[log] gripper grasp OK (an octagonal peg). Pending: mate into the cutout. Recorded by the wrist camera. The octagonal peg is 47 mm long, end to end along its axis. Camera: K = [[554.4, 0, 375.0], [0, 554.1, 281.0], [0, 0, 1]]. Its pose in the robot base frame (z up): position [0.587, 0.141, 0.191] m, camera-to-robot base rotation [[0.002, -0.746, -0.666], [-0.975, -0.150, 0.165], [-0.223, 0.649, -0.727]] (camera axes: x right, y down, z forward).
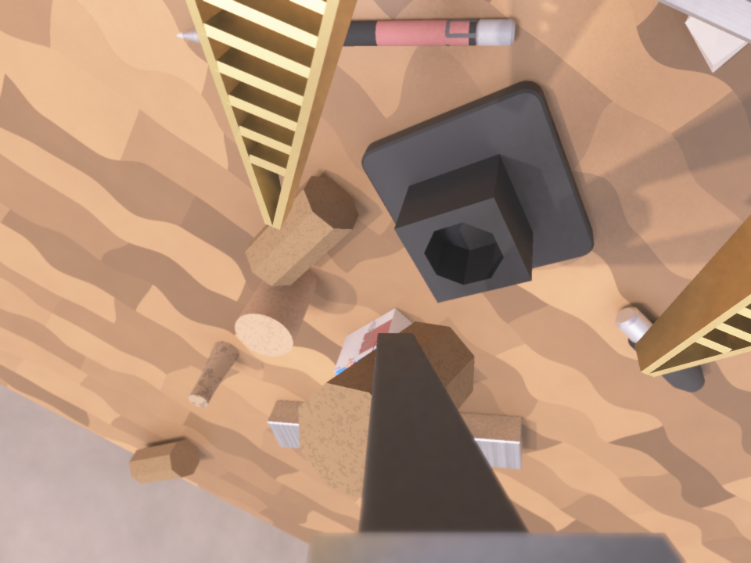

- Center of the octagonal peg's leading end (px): (431,365)
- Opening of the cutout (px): (463,255)
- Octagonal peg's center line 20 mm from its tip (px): (401,392)
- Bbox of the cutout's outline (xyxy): [425, 223, 502, 283]
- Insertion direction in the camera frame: [0.22, -0.65, 0.73]
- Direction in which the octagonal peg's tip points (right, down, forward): [0.46, -0.21, 0.86]
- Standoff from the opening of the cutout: 50.0 mm
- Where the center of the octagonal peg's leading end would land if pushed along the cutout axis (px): (452,257)

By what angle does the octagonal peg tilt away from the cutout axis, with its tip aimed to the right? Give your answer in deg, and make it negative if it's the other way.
17

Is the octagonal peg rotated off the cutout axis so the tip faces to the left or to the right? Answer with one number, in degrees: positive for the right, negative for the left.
17

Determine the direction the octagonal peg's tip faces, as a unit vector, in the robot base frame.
[-0.41, -0.28, -0.87]

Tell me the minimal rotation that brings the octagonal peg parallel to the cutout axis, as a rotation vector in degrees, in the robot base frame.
[17, -25, 0]

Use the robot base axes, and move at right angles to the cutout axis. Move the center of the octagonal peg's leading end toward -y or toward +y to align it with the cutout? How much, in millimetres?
3.5 mm -y

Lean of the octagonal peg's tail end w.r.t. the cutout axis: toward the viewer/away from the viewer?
Toward

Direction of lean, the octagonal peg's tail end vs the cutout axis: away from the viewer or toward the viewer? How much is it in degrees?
25 degrees toward

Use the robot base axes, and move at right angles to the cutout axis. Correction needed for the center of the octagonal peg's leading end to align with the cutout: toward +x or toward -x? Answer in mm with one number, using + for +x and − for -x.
1.7

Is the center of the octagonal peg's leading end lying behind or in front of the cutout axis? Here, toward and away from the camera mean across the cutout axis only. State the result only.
Behind

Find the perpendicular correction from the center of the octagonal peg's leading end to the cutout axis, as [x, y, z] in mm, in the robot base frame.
[1.7, -3.5, 0.0]
